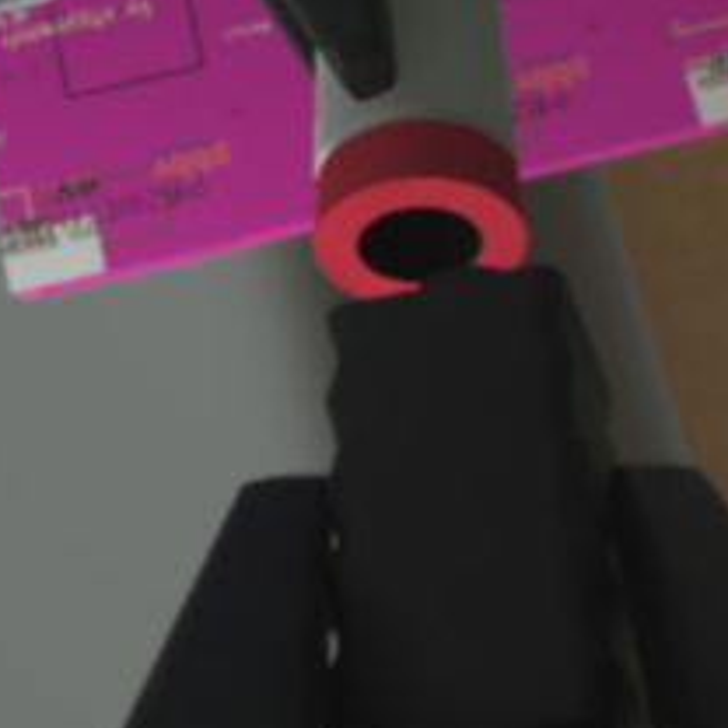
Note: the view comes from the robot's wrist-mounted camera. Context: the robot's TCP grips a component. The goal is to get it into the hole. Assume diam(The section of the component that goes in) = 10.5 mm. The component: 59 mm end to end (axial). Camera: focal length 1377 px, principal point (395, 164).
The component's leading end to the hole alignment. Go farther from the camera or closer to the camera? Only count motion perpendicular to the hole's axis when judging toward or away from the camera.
Farther
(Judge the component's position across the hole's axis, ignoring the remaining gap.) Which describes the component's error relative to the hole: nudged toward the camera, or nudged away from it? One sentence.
It's nudged toward the camera.
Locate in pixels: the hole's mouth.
(420, 246)
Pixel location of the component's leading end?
(471, 300)
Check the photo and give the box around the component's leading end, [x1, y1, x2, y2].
[411, 265, 530, 333]
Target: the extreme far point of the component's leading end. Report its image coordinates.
(472, 333)
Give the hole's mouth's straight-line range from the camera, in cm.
12.7 cm
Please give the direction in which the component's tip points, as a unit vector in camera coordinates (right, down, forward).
[-0.02, -0.76, 0.65]
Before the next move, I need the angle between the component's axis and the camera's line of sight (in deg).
55°
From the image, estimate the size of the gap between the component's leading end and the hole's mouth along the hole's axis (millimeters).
11.1 mm
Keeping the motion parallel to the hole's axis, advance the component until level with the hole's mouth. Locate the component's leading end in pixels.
(463, 196)
